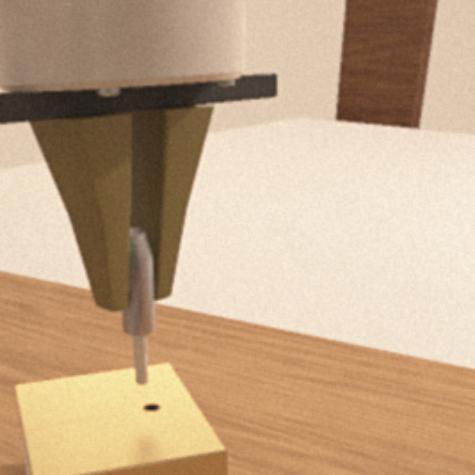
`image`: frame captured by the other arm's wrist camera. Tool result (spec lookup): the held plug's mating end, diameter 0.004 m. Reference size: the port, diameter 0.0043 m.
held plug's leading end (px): [142, 383]
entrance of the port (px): [151, 407]
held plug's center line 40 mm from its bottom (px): [134, 253]
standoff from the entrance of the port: 9.3 mm
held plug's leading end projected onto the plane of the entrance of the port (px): [143, 410]
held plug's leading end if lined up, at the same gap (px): [150, 380]
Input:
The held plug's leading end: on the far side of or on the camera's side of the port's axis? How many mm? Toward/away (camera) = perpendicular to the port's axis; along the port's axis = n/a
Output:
camera's side, 1.6 mm
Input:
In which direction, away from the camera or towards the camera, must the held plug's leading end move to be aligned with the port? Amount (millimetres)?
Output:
away, 1.6 mm
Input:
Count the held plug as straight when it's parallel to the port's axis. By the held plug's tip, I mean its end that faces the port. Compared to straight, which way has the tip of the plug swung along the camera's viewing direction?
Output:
Away from the camera
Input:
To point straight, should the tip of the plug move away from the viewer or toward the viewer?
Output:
toward
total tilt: 4°
